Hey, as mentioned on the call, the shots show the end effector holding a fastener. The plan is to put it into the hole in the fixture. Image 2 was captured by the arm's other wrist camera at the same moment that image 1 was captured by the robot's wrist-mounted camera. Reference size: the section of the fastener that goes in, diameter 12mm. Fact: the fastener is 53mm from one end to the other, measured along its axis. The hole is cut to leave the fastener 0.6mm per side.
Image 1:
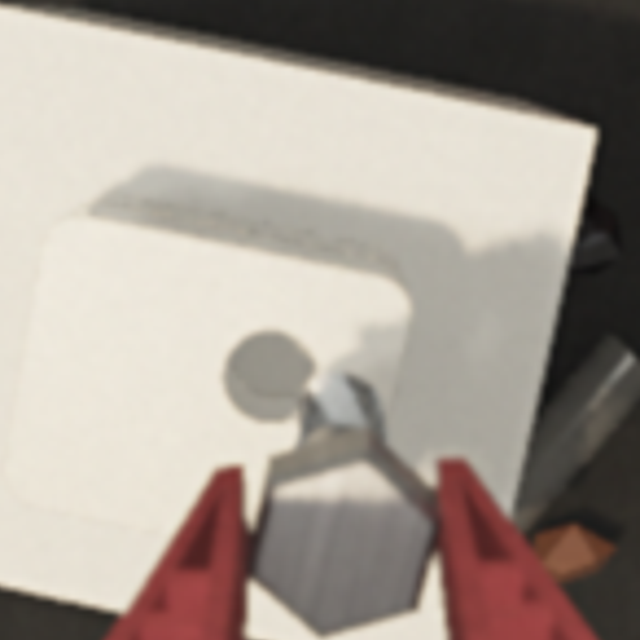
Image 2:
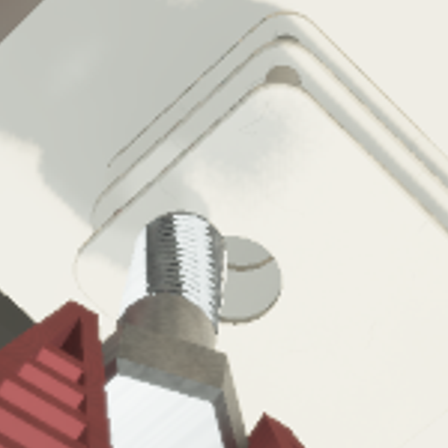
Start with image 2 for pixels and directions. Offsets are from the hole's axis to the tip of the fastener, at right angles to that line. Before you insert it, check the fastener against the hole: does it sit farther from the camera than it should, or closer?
Closer
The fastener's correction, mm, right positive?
7.3 mm
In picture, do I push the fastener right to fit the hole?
Yes
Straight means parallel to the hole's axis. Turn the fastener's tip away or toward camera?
toward
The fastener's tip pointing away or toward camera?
away
